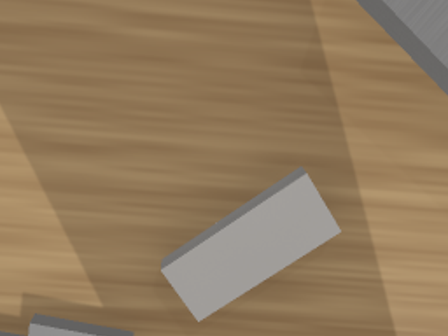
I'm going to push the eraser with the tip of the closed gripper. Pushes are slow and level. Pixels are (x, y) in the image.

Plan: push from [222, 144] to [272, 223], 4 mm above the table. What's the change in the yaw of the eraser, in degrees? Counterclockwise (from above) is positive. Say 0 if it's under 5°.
-28
